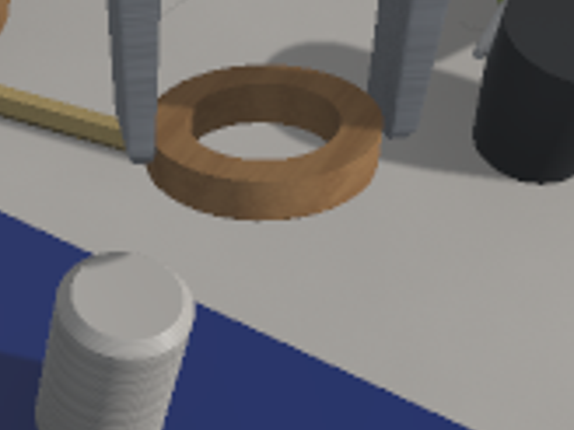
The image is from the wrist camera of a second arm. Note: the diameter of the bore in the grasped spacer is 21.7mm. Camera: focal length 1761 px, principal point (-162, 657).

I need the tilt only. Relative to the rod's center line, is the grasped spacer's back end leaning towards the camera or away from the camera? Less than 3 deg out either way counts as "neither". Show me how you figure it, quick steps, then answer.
Lower end at (260, 160)
10 mm back along its center line: (265, 97)
If it were straight, that would be at (276, 108)
The difference has a component of 11.3 px away from the camera
At about 5.02 px/mm, that's 11.3 / 5.02 = 2.3 mm
Its back end leans asin(2.3 / 10) = 13° that way, so its lower end points towards the camera
=> Away
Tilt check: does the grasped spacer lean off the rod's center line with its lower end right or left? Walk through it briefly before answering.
Lower end at (260, 160)
10 mm back along its center line: (265, 97)
If it were straight, that would be at (276, 108)
The difference has a component of 12.9 px left
At about 7.15 px/mm, that's 12.9 / 7.15 = 1.8 mm
Its back end leans asin(1.8 / 10) = 10° that way, so its lower end points right
=> Right
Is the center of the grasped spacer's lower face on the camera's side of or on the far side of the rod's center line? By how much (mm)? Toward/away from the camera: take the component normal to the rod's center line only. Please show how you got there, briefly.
Lower end at (260, 160), rod at (127, 295)
Gap along the axis ≈ 13.9 mm
Pushed straight on, it lands at (239, 226)
Its miss has a component of 92.9 px away from the camera
Scale that way ≈ 5.01 px/mm
Offset = 92.9 / 5.01 = 18.5 mm
=> Far side, 18.5 mm
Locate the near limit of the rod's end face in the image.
(115, 337)
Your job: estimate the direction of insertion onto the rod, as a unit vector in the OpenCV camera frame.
[-0.01, 0.48, 0.88]
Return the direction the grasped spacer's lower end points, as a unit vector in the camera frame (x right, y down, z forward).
[0.09, 0.70, 0.71]
